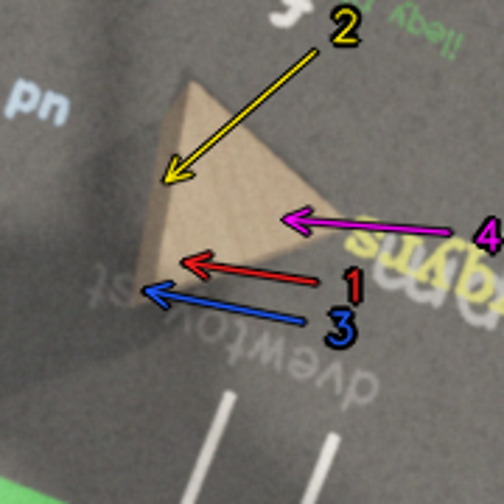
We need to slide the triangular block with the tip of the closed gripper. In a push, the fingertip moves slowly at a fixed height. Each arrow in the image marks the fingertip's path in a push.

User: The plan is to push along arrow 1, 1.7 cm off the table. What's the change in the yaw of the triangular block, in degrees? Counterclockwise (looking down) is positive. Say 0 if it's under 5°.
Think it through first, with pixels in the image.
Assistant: The push goes from [315, 282] to [185, 262].
In the image, it goes mostly left.
The center of mass is at [215, 212]. Projected to the push's height, it's at [218, 209].
The push's line passes below the center of mass.
Pushing left, below the center of mass, turns it clockwise.
Answer: -20
